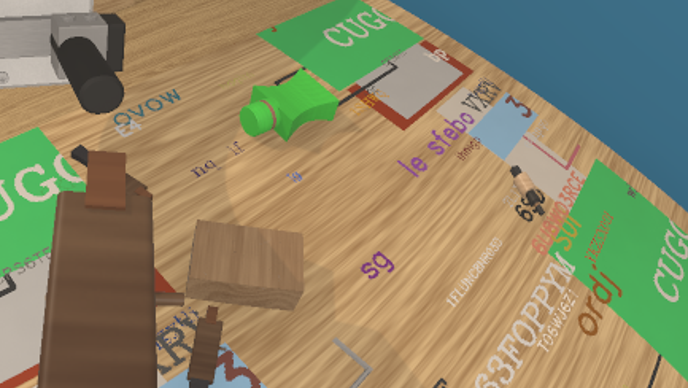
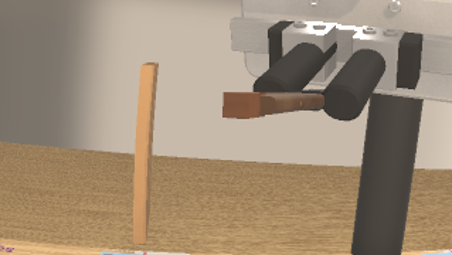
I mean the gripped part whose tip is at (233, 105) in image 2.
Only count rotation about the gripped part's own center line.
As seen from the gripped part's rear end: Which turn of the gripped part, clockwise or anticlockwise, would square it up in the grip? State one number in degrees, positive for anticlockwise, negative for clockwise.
4.5
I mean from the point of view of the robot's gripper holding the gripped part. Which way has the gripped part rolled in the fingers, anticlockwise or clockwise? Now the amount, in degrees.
Clockwise, 4.5°
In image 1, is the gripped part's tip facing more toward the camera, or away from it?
Away
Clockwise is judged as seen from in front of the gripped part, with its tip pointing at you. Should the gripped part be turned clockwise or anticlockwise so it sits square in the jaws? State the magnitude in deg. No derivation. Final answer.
Clockwise, 4.5°
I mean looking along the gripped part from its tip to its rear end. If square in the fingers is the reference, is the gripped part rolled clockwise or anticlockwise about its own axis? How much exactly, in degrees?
Anticlockwise, 4.5°
